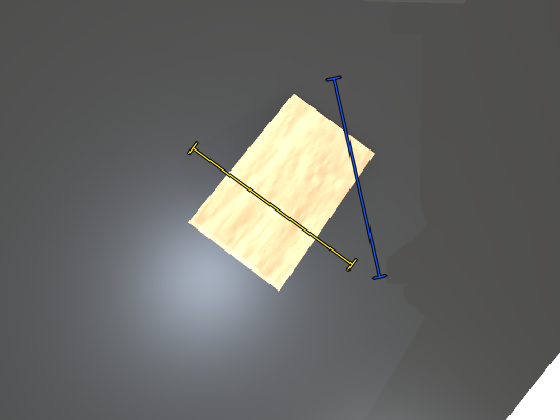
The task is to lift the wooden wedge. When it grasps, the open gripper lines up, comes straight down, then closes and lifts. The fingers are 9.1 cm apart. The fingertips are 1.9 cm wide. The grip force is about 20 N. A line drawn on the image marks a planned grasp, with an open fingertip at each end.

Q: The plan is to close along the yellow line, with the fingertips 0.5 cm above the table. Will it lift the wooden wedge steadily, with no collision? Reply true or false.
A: true
